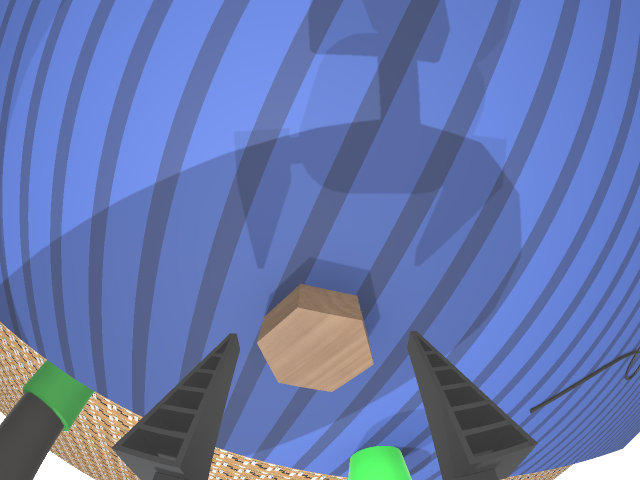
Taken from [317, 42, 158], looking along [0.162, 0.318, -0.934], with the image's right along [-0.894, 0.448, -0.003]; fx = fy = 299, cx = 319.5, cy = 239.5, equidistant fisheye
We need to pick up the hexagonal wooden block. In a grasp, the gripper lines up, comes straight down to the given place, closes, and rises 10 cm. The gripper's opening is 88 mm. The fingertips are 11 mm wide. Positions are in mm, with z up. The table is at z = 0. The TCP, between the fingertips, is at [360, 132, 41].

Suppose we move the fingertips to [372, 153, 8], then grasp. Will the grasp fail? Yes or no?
No

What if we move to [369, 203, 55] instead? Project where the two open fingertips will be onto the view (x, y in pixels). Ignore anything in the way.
[291, 435] and [430, 427]

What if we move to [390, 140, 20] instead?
[216, 341] and [357, 343]
